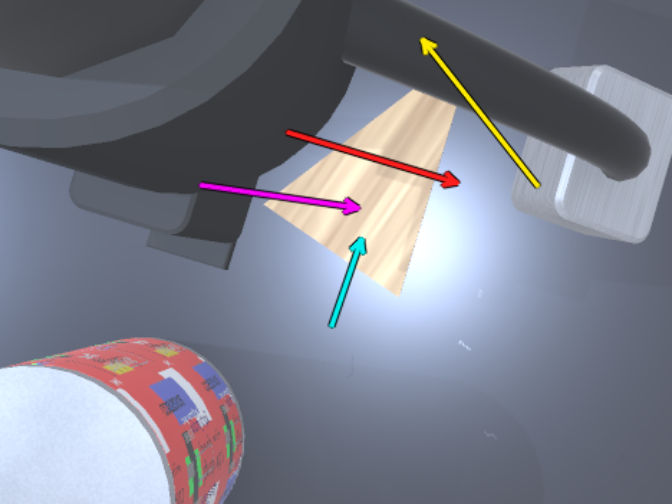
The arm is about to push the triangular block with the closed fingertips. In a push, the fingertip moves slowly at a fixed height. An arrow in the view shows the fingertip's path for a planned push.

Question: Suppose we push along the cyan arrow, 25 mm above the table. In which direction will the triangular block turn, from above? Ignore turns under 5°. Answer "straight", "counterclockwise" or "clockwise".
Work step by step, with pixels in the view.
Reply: The push goes from (331, 325) to (361, 239).
In the view, it goes mostly up.
The center of mass is at (381, 185).
The push's line passes through the center of mass.
Pushing up, through the center of mass, slides it with almost no turn.
Answer: straight
